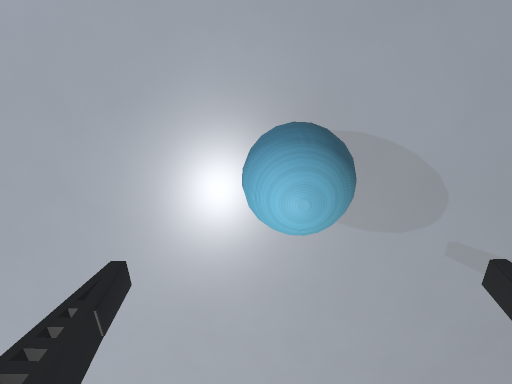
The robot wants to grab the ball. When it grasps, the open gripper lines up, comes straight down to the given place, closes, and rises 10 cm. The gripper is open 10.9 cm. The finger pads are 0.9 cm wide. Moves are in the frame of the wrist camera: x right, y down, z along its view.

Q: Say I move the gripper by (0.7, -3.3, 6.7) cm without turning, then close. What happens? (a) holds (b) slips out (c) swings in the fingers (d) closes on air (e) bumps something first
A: a
